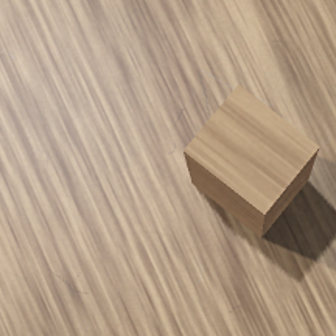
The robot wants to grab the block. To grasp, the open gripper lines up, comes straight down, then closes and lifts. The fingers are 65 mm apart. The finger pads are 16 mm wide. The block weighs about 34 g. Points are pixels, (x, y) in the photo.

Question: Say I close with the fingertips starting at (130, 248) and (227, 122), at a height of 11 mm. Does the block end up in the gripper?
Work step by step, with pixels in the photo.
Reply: Way in: a finger hits the block at (231, 93).
Answer: No
